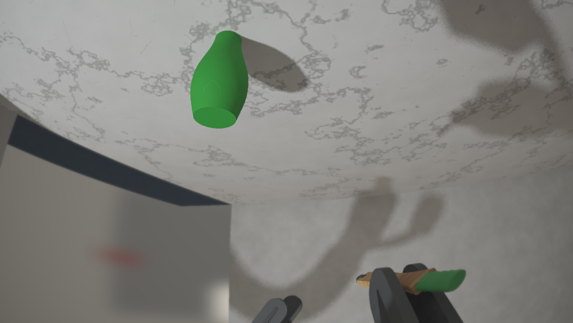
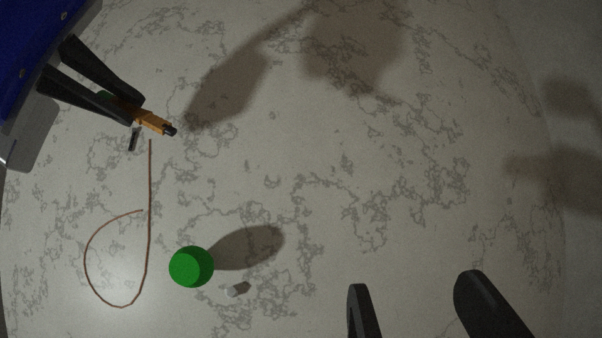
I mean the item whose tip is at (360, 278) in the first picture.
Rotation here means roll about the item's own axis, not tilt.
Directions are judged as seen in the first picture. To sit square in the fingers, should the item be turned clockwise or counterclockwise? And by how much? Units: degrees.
30 degrees clockwise

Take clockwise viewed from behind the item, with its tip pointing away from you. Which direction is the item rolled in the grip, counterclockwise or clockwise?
Counterclockwise
